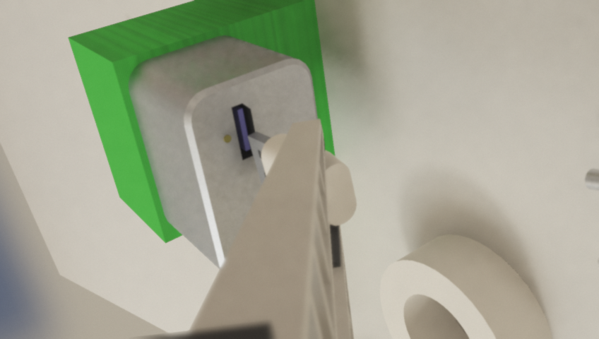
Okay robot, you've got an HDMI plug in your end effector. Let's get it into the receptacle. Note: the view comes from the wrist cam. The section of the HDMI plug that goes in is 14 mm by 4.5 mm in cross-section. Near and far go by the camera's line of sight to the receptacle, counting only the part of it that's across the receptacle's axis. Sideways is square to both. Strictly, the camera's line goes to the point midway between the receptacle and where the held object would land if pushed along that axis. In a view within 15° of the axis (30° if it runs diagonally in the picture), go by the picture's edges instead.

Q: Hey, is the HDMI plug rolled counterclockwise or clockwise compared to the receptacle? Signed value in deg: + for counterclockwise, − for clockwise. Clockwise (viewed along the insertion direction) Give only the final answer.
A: 3
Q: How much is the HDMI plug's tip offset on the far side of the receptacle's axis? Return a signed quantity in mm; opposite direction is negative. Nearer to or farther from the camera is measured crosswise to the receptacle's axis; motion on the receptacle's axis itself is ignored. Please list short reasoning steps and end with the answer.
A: Tip at [262, 157], receptacle at [245, 130]
Gap along the axis ≈ 4.0 mm
Pushed straight in, it lands at [253, 152]
Its miss has a component of 17.6 px away from the camera
Scale that way ≈ 3.27 px/mm
Offset = 17.6 / 3.27 = 5.4 mm
Final answer: 5.4
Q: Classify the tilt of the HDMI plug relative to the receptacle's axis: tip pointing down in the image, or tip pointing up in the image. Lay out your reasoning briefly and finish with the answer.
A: Tip at [262, 157]
30 mm back along its center line: [334, 192]
If it were straight, that would be at [335, 200]
The difference has a component of 6.3 px up in the image
At about 4.72 px/mm, that's 6.3 / 4.72 = 1.3 mm
Its rear end leans asin(1.3 / 30) = 2° that way, so its tip points down in the image
Final answer: Down
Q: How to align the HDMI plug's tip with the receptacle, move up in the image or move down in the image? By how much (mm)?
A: Up, 3.7 mm
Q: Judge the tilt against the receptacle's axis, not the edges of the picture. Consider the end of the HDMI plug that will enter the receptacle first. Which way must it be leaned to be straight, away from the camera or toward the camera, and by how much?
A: Toward the camera, 3°
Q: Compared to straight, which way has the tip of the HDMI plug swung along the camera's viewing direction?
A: Away from the camera
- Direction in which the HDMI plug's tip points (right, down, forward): [-0.55, -0.26, 0.79]
